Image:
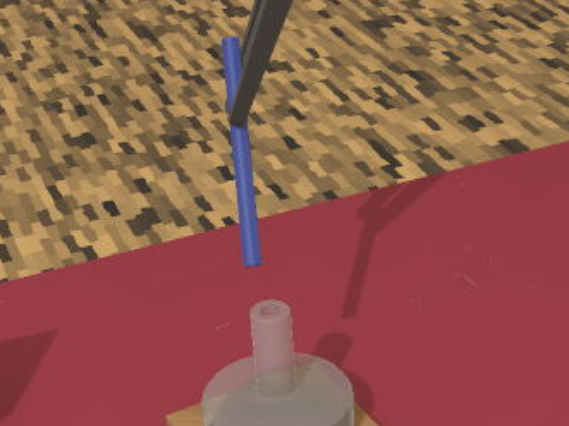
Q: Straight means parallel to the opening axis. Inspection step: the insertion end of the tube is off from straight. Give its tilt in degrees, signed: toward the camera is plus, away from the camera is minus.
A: 36°
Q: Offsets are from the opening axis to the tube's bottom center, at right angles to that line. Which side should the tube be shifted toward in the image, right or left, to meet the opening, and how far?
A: Right, 4 mm
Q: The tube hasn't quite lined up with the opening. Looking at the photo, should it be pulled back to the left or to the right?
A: It should be pulled back to the right.
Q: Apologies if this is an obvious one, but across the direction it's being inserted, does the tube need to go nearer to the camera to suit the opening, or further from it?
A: further
